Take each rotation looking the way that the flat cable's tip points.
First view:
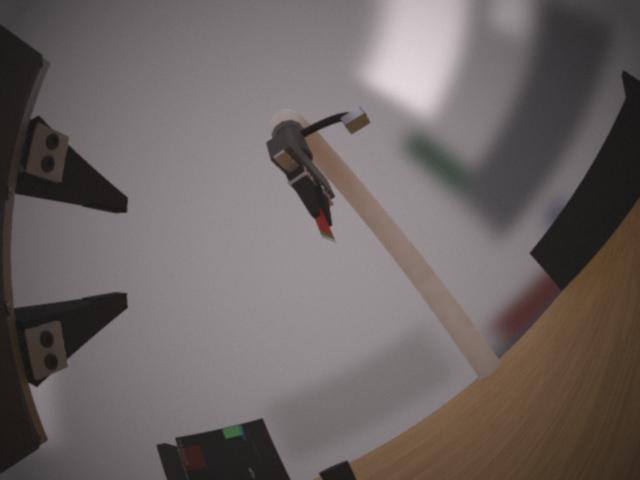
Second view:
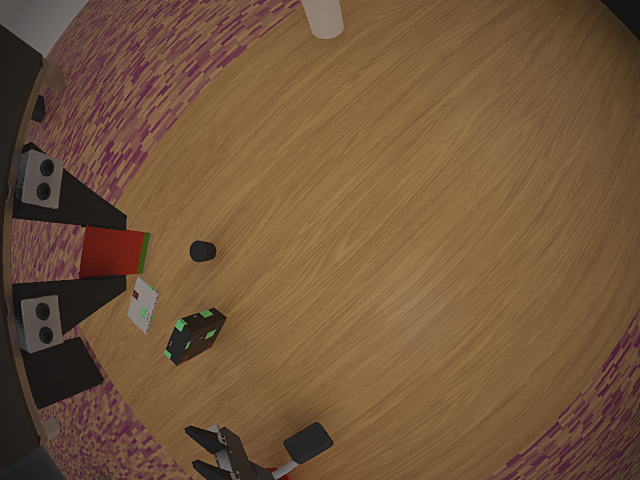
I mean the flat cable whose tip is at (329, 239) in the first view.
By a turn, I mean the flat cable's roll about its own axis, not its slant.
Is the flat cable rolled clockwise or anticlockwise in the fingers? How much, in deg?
14 degrees clockwise
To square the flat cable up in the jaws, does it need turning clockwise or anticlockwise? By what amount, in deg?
14 degrees anticlockwise
